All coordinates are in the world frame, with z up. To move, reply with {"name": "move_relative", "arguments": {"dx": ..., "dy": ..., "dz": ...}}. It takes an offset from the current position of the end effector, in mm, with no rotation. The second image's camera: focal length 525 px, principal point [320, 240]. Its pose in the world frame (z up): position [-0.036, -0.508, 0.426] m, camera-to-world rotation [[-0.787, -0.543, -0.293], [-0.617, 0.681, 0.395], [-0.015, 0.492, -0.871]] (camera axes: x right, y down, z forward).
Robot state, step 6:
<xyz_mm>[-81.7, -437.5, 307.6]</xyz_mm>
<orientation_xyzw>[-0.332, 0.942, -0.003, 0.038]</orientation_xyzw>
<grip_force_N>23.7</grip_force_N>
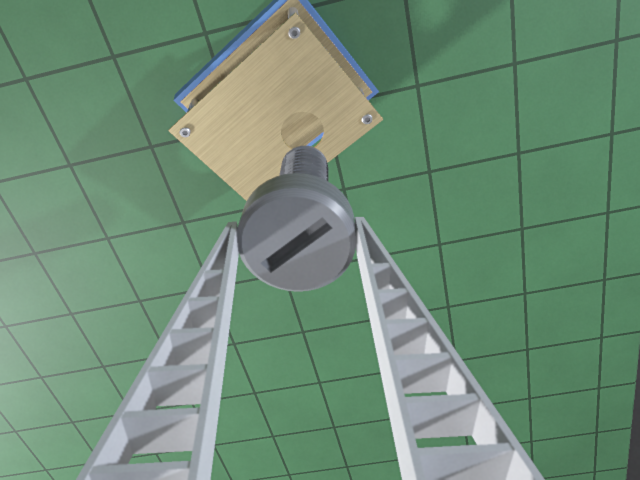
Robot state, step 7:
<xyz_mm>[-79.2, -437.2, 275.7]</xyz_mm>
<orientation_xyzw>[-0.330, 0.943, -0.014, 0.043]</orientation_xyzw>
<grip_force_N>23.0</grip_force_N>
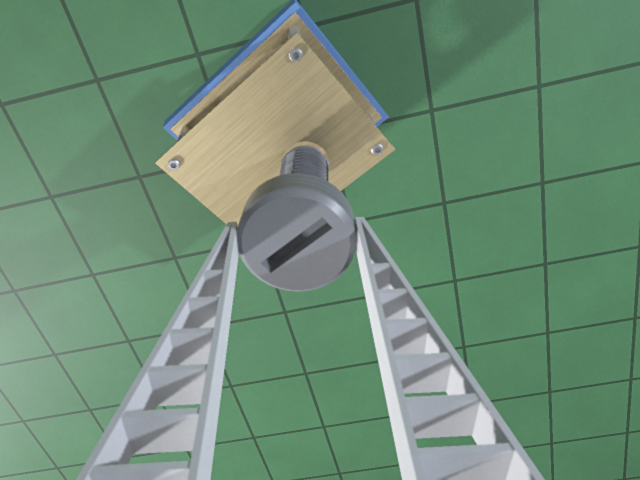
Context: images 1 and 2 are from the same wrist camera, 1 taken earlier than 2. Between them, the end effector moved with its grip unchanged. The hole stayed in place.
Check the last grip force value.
23.0 N
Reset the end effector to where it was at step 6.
{"name": "move_relative", "arguments": {"dx": -2.5, "dy": -0.3, "dz": 31.9}}
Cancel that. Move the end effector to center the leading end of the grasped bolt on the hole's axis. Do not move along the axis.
{"name": "move_relative", "arguments": {"dx": -0.1, "dy": 0.1, "dz": 0.0}}
